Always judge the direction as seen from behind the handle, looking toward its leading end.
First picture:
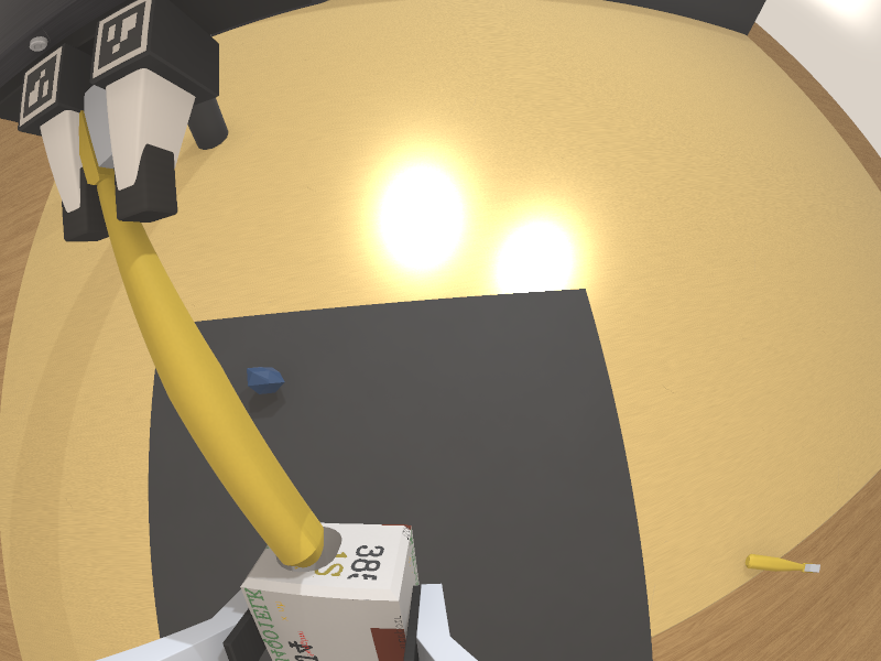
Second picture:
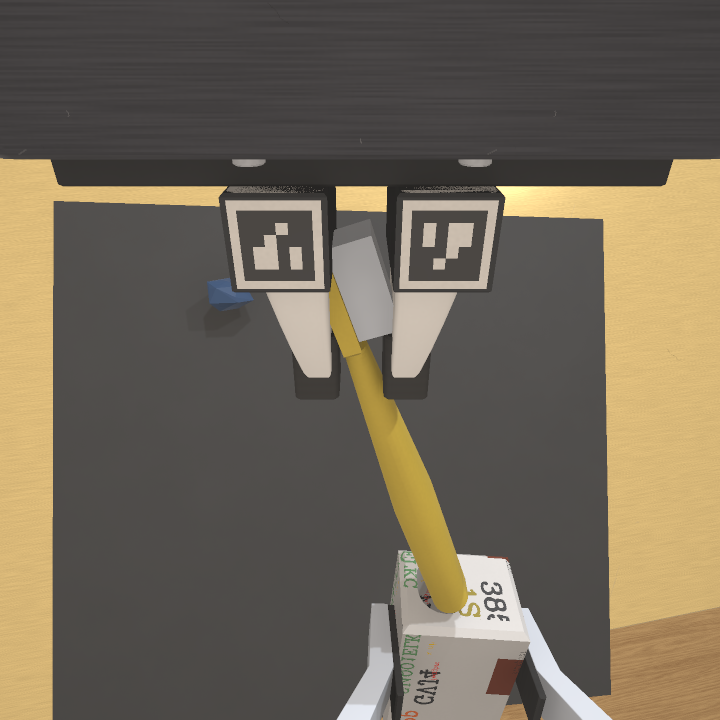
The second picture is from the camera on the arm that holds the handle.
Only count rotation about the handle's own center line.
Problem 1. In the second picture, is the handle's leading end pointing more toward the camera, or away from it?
away
